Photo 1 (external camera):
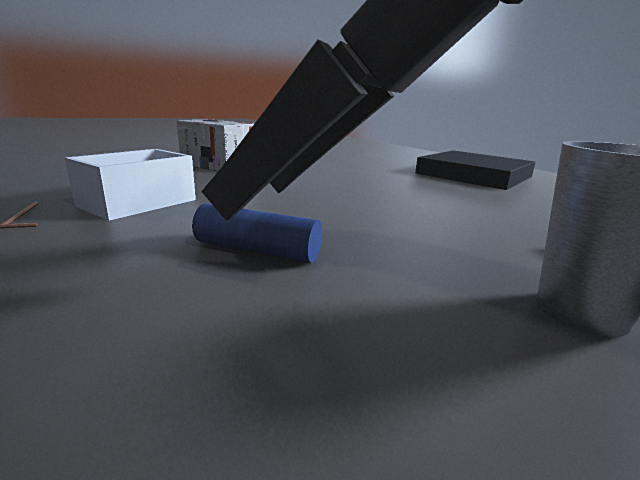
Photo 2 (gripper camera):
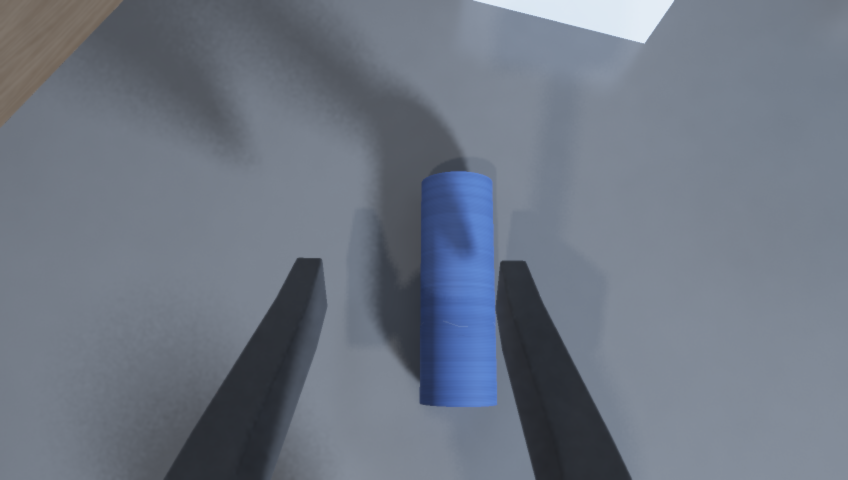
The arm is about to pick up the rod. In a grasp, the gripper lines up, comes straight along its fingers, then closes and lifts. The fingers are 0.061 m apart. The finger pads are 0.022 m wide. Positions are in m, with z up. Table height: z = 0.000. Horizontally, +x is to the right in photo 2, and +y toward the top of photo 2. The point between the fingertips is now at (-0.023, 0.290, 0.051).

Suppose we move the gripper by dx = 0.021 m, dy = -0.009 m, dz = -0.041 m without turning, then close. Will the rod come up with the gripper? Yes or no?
Yes
